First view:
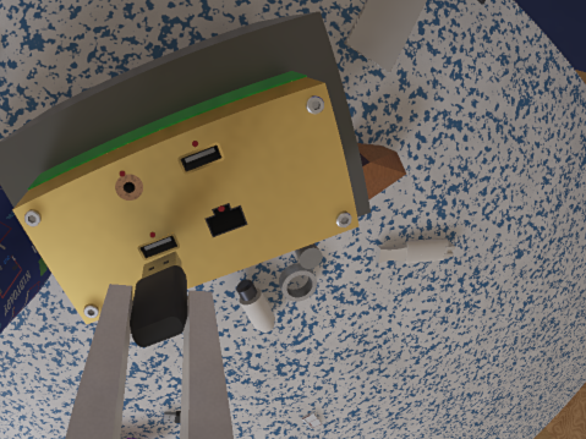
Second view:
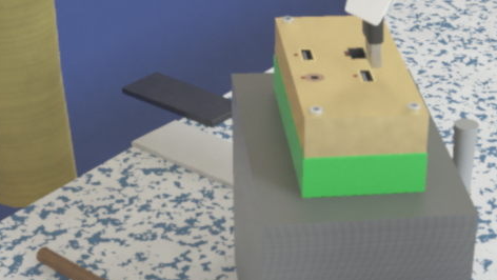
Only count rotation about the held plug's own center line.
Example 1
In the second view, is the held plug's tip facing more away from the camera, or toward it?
away
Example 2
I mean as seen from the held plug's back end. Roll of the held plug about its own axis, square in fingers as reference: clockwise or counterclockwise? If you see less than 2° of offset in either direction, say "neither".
counterclockwise
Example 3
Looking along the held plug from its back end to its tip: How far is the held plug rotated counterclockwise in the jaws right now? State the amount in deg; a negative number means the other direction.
+31
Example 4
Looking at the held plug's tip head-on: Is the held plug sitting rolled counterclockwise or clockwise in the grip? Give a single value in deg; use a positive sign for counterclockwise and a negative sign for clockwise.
-31
